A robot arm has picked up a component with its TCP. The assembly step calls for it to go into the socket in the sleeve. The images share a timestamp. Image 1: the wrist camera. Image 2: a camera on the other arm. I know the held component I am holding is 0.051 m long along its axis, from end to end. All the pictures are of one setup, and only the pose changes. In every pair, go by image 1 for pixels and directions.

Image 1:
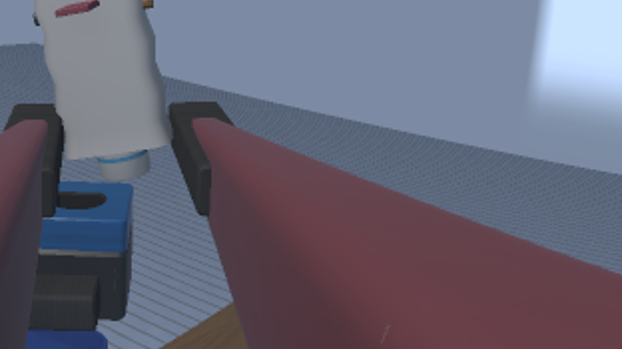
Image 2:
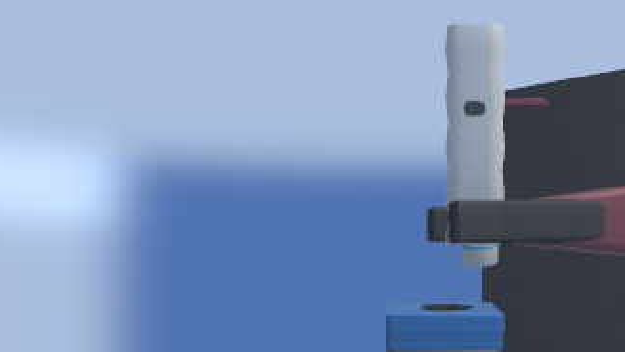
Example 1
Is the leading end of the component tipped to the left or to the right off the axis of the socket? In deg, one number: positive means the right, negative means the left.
11
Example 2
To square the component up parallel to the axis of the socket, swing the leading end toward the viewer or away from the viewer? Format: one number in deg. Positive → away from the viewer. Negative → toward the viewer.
2
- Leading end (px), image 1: [126, 173]
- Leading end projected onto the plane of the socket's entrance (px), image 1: [126, 213]

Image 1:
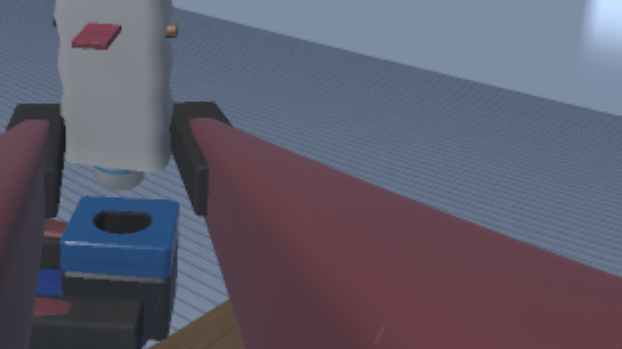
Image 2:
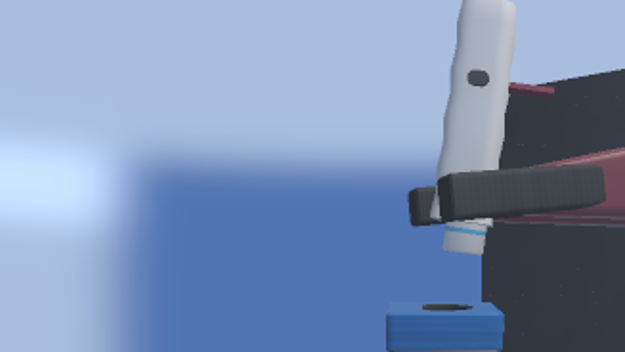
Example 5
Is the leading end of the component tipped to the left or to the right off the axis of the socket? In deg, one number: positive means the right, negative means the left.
1
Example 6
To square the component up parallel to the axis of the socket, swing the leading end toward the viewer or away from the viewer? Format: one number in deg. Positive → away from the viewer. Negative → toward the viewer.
-8
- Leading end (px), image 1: [119, 178]
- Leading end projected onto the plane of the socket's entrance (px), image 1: [119, 226]

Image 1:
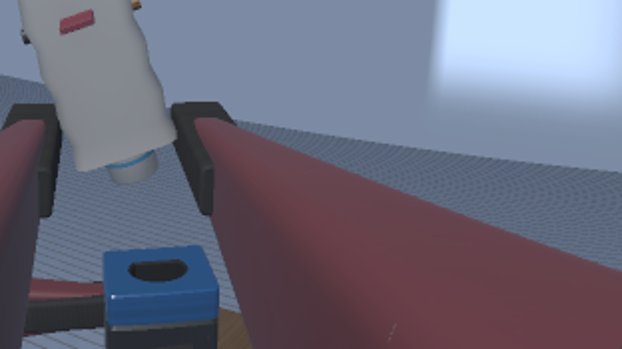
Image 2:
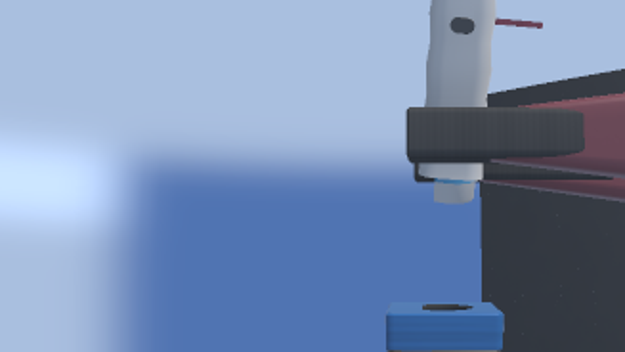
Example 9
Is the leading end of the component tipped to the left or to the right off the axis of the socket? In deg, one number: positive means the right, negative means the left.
17
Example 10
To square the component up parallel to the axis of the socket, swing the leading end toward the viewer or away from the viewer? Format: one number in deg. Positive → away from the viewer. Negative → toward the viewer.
-6
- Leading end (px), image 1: [135, 173]
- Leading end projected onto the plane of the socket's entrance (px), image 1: [137, 272]

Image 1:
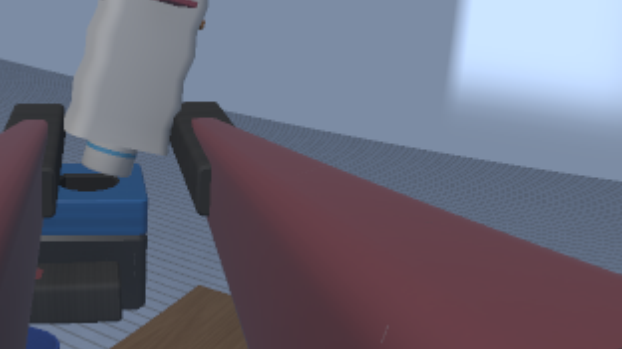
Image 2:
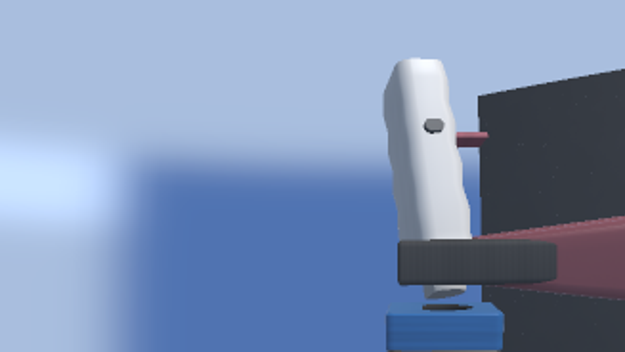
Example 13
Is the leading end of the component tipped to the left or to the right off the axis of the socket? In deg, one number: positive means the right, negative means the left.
-16
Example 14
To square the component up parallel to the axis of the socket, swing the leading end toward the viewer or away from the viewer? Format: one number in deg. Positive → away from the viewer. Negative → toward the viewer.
8
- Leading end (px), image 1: [105, 169]
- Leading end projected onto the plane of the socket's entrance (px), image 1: [105, 180]

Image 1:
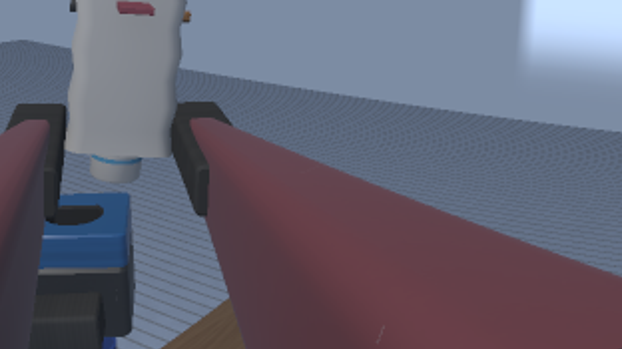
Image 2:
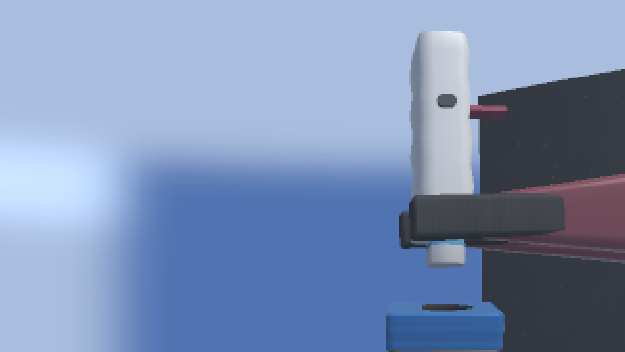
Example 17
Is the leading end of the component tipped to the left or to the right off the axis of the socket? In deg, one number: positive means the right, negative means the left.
-8
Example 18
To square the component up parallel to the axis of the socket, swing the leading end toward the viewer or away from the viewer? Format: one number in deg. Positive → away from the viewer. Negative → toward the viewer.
0
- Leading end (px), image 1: [114, 174]
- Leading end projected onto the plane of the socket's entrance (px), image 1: [117, 212]
